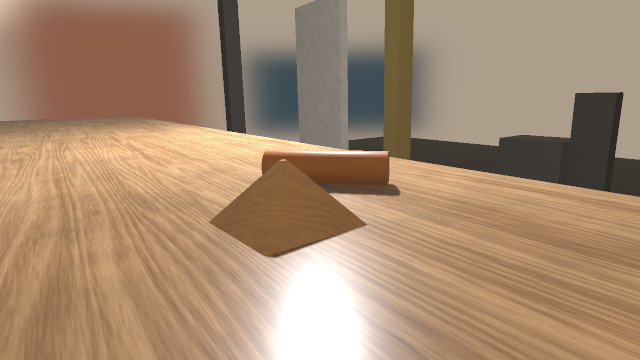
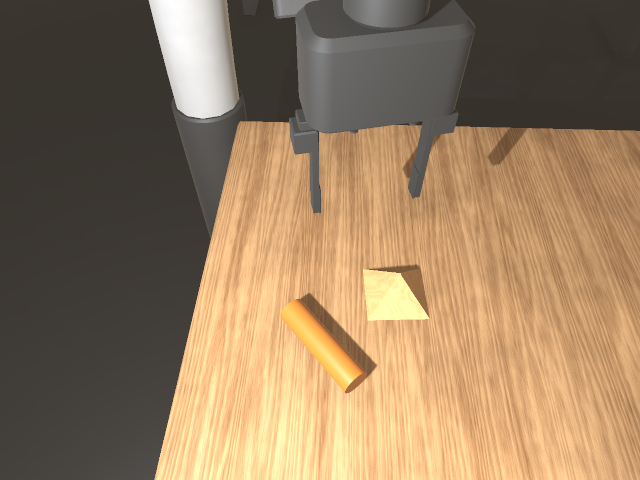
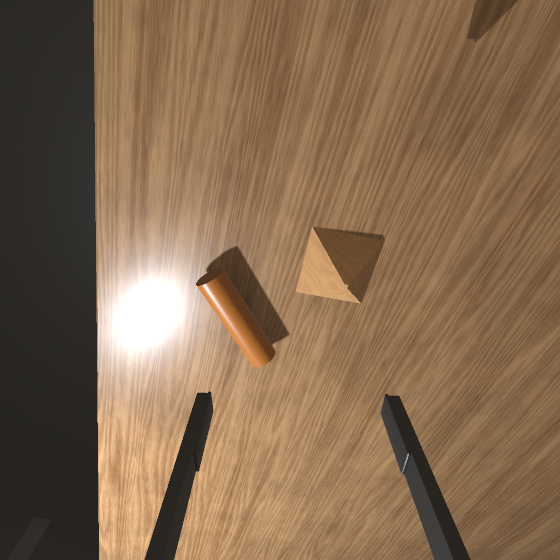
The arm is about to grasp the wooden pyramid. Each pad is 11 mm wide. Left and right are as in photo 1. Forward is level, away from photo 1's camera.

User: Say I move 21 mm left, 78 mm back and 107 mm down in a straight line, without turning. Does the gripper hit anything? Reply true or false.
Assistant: false
